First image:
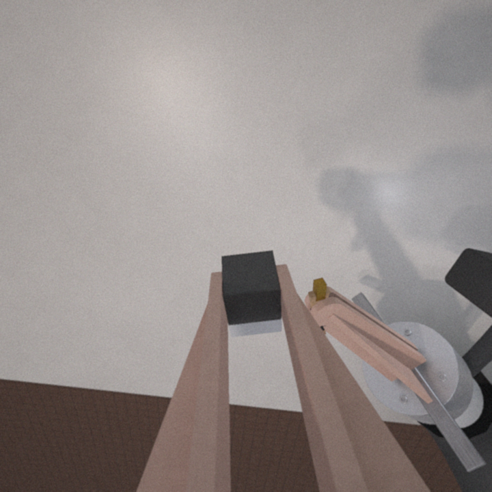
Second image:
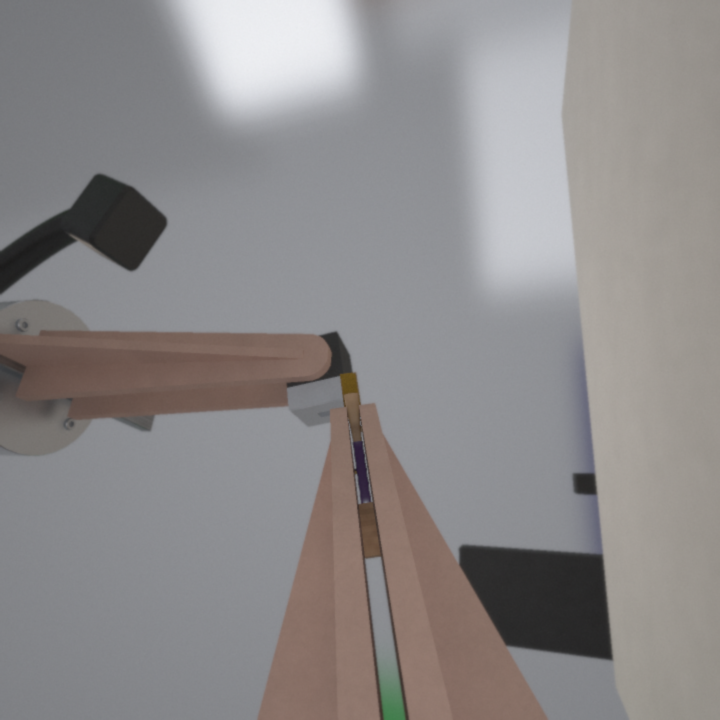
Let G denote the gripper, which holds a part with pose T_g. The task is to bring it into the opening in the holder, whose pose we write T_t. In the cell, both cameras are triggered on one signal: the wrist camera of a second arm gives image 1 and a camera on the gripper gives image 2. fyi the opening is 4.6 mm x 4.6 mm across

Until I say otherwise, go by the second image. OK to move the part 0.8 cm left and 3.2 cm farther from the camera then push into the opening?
No. Turn the part 10 degrees counterclockwise, as seen from its rear end. Then make that move, and guide it straight in.
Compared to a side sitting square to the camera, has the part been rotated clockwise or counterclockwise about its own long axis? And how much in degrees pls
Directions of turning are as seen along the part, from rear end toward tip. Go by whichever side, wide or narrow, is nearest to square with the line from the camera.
Hard to tell from this view: somewhere between 23 degrees clockwise and 5 degrees counterclockwise. A closer look or another angle would help.
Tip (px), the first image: [320, 281]
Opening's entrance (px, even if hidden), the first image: [254, 314]
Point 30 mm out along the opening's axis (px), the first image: [258, 354]
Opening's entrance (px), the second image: [325, 413]
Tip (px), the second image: [348, 376]
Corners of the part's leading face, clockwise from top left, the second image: [339, 374], [356, 371], [356, 378], [340, 380]
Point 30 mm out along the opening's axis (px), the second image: [337, 509]
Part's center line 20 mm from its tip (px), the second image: [358, 451]
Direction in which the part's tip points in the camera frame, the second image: [-0.14, -0.89, 0.44]
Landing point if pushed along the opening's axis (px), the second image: [347, 368]
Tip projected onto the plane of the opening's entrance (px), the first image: [320, 278]
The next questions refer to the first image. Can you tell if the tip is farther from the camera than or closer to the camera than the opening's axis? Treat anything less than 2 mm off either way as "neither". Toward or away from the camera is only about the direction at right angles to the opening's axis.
Farther
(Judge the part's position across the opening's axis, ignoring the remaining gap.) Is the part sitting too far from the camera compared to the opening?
Yes
